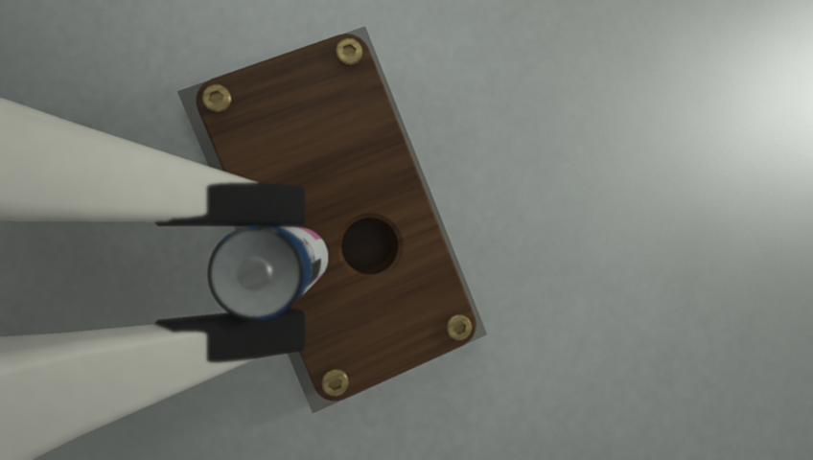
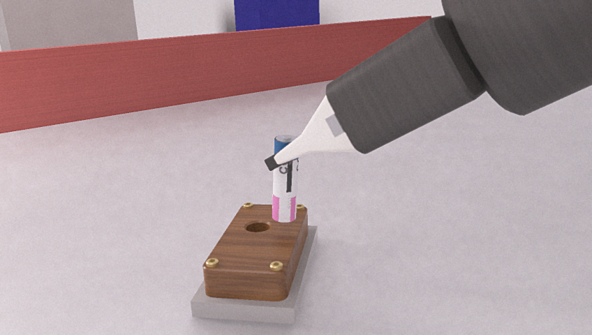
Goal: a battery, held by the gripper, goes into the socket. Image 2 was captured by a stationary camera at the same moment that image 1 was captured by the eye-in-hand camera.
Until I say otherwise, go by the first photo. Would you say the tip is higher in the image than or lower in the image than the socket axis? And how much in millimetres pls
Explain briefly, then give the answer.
Tip at [298, 257], socket at [370, 246]
Gap along the axis ≈ 8.7 mm
Pushed straight in, it lands at [299, 255]
Its miss has a component of 8.9 px toward the bottom of the picture
Scale that way ≈ 3.89 px/mm
Offset = 8.9 / 3.89 = 2.3 mm
Answer: lower, 2.3 mm
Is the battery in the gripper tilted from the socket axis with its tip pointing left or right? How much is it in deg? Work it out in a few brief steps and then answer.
Tip at [298, 257]
50 mm back along its center line: [255, 273]
If it were straight, that would be at [287, 273]
The difference has a component of 32.5 px left
At about 6.85 px/mm, that's 32.5 / 6.85 = 4.7 mm
Its tail end leans asin(4.7 / 50) = 5° that way, so its tip points right
Answer: right, 5 degrees
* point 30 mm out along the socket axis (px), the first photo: [384, 250]
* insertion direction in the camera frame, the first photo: [-0.16, 0.00, 0.99]
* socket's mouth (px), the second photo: [257, 226]
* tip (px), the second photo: [284, 217]
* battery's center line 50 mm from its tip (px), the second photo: [287, 138]
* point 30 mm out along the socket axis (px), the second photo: [254, 180]
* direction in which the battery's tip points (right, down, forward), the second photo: [-0.04, 0.93, 0.37]
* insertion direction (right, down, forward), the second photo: [0.04, 0.94, 0.33]
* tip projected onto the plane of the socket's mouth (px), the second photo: [284, 230]
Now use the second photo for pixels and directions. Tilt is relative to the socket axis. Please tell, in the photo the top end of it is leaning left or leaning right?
right
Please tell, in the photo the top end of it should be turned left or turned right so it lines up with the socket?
left
